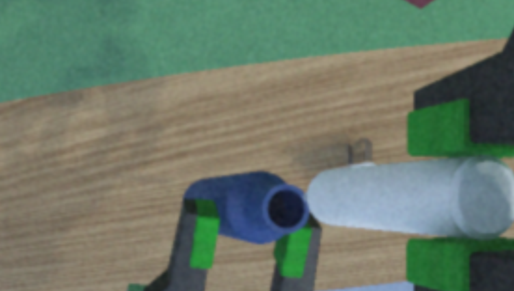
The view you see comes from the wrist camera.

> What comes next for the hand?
Shift the held dropper 3.3 mm down in the image and 2.0 mm closer to the camera. Then slide it straight in.
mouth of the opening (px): (286, 208)
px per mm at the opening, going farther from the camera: 3.5
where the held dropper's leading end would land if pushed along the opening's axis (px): (293, 196)
